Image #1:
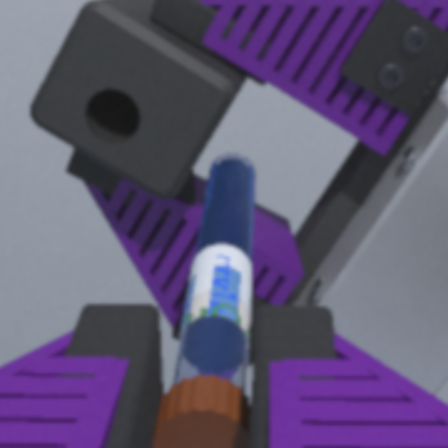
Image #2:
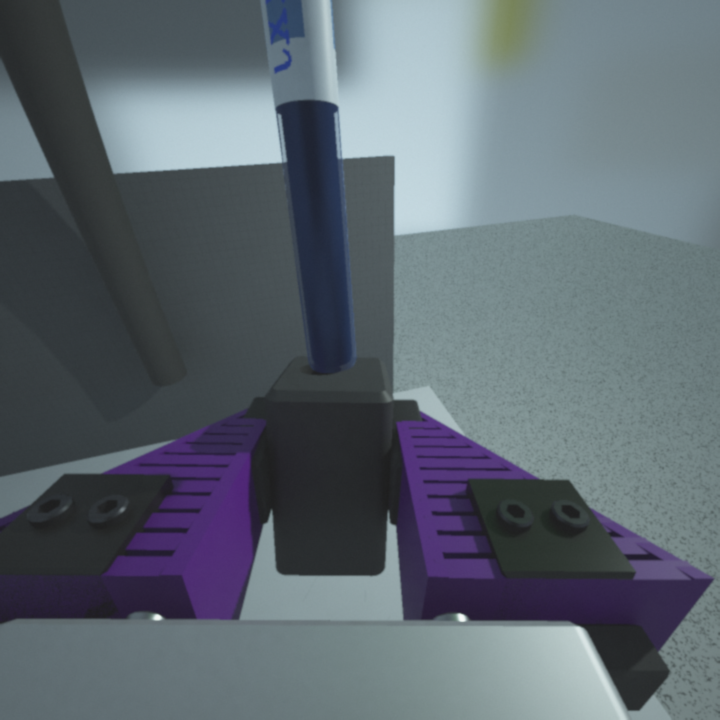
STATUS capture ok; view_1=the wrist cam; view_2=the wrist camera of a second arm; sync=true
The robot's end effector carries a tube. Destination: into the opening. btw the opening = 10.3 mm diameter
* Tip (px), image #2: [333, 364]
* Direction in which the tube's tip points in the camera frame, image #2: [0.05, 0.91, 0.41]
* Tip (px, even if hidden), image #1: [232, 172]
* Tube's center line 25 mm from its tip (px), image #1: [225, 235]
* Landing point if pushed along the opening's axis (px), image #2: [333, 406]
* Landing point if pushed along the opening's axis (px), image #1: [237, 162]
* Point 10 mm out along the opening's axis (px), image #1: [98, 127]
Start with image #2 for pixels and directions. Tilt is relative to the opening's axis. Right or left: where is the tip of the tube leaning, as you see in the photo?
right
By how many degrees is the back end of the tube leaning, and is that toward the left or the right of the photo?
5°, toward the left.
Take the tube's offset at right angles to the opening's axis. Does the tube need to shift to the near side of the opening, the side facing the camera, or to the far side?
far
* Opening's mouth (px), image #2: [320, 369]
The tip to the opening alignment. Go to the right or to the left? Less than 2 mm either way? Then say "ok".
Left
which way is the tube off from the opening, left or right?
right
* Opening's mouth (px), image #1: [112, 116]
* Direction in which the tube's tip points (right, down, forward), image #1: [-0.02, -0.44, 0.90]
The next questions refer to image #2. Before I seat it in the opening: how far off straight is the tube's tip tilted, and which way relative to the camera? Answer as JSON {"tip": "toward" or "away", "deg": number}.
{"tip": "away", "deg": 7}
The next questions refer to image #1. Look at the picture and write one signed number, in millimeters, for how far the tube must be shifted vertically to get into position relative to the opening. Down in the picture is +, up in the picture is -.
-8 mm
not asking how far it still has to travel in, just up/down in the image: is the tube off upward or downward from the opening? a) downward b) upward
a
